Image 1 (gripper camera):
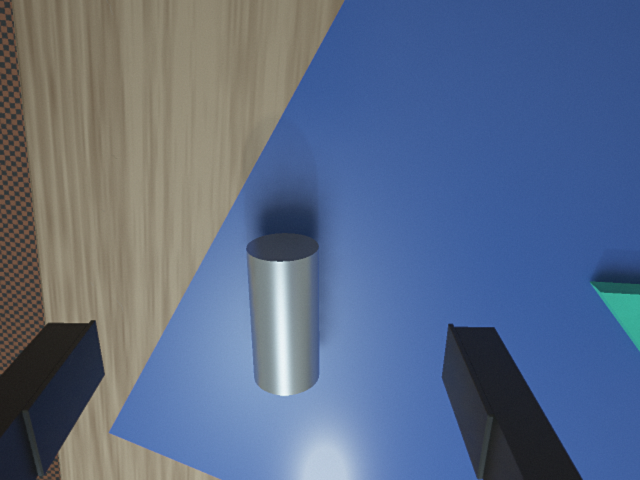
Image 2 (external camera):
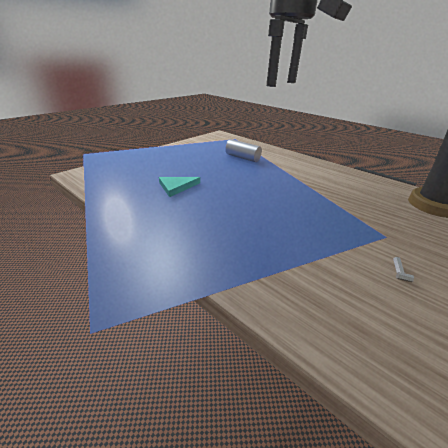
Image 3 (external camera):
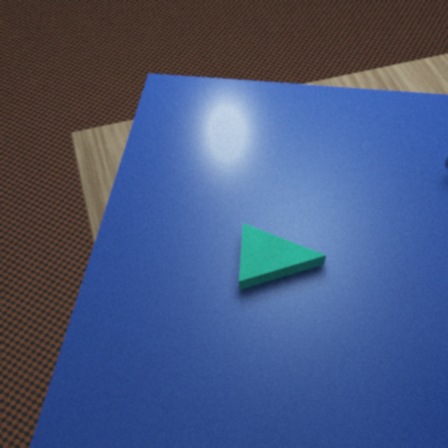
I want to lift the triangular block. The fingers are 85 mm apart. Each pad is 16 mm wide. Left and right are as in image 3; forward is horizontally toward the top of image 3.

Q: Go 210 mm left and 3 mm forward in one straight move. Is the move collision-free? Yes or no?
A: Yes
